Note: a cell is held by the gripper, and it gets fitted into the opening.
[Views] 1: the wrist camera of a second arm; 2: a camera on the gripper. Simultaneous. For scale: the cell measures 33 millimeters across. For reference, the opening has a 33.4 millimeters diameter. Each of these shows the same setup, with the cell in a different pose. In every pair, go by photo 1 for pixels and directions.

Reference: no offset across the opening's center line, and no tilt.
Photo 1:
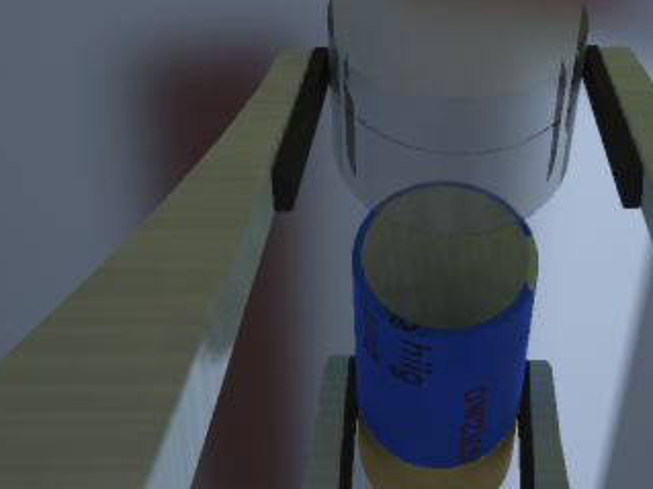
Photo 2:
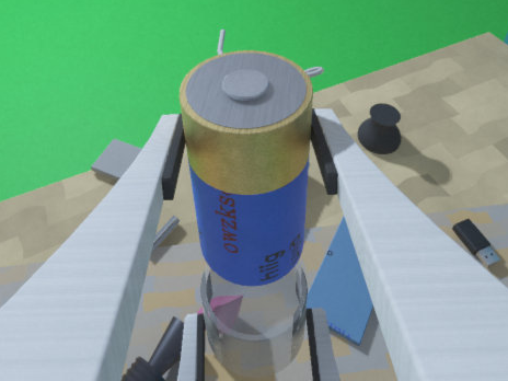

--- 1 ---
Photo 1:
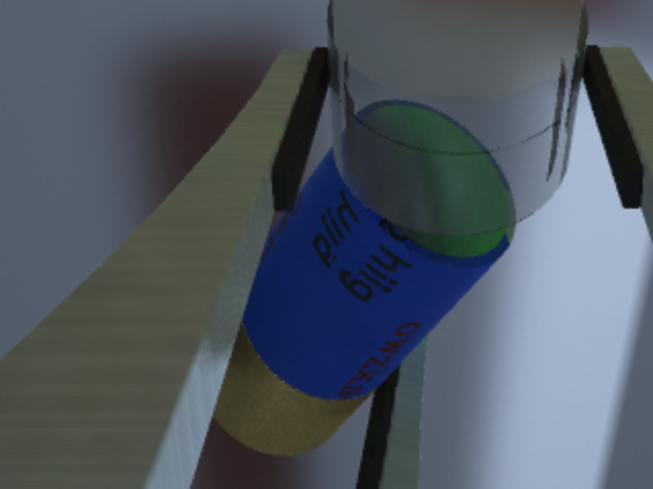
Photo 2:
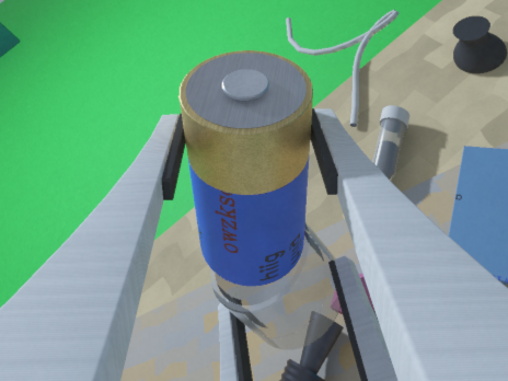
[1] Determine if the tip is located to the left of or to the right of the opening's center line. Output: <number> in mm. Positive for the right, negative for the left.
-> -2.6

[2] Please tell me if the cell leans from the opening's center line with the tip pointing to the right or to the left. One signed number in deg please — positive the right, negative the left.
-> 29
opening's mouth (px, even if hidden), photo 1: (451, 140)

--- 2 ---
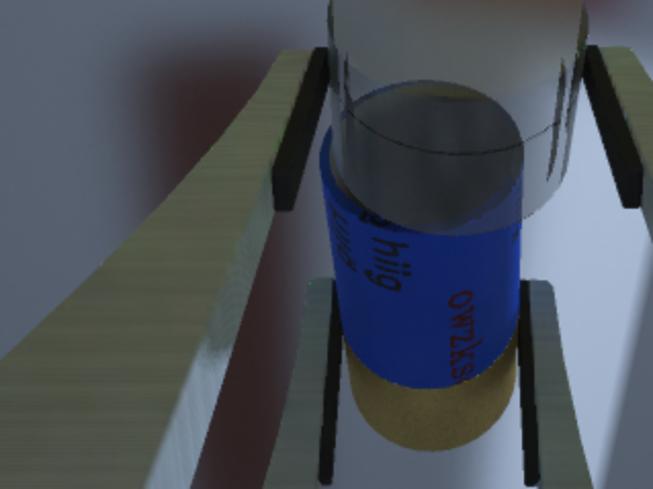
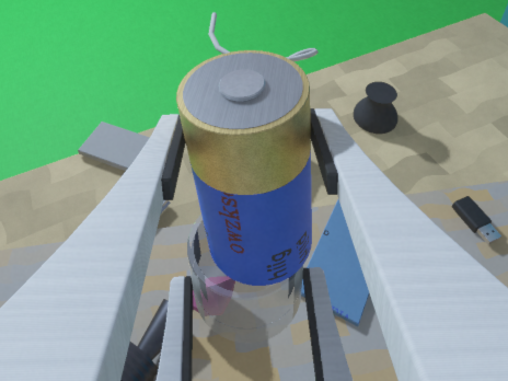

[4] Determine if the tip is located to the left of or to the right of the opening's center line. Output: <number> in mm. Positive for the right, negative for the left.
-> -4.7

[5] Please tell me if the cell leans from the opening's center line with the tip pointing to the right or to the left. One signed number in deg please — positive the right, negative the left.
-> -3
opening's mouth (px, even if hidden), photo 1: (451, 140)

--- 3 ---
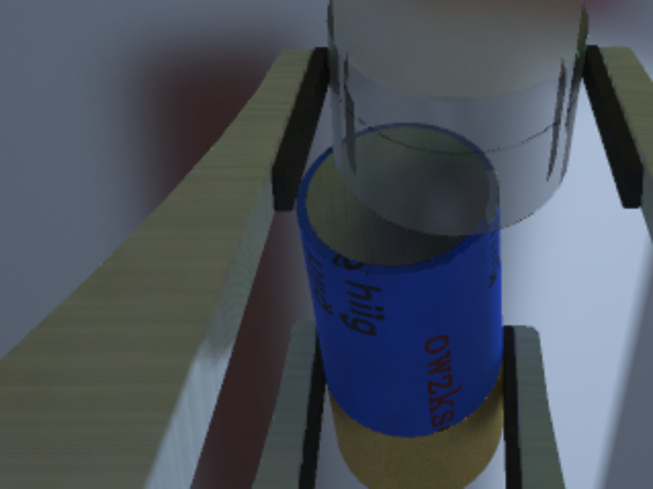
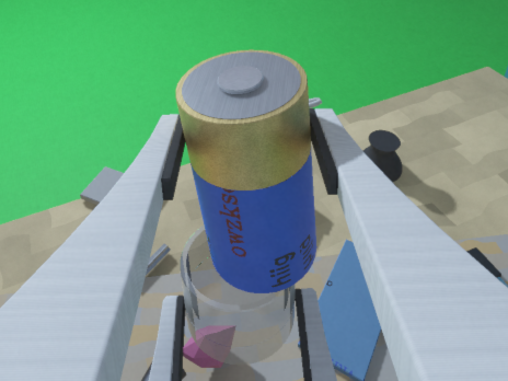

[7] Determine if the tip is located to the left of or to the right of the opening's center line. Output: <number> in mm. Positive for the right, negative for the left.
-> -8.4

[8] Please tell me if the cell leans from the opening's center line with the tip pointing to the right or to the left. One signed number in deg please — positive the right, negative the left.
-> -4
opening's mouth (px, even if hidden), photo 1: (451, 140)

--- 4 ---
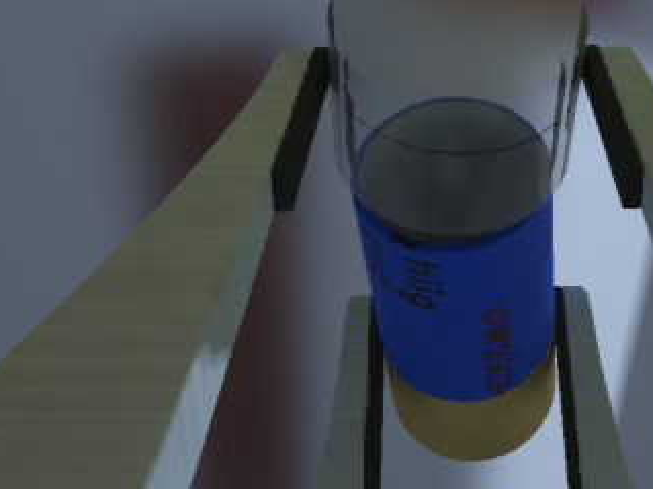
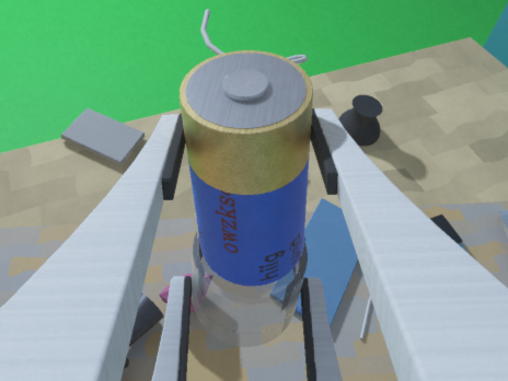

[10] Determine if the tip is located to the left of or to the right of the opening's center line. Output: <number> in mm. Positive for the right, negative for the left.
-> 0.1

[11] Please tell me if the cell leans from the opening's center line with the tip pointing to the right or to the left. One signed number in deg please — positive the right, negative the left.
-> -6
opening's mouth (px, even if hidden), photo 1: (451, 140)

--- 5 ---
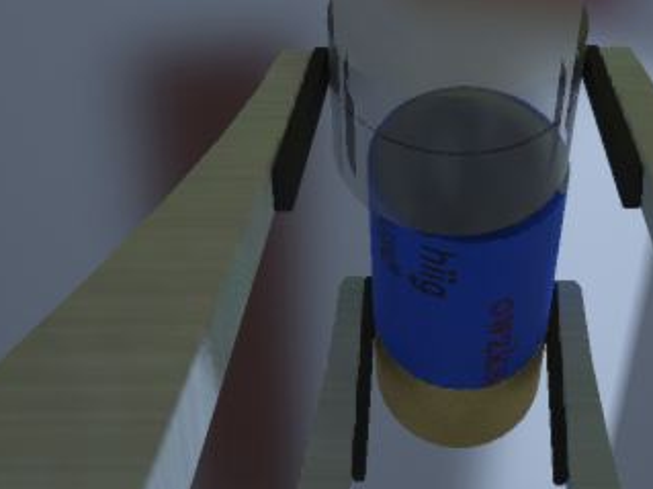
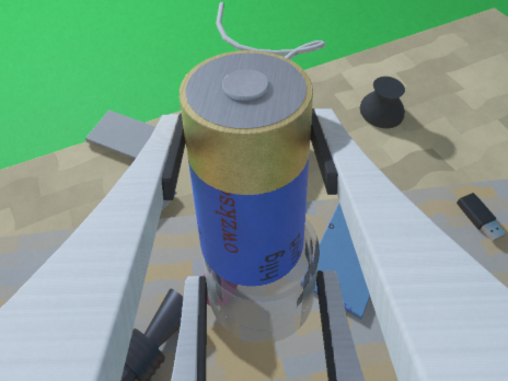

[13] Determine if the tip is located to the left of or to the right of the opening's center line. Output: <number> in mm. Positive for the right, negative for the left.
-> 2.9

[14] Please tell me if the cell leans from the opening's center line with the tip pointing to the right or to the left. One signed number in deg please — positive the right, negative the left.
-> -1
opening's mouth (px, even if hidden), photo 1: (451, 140)
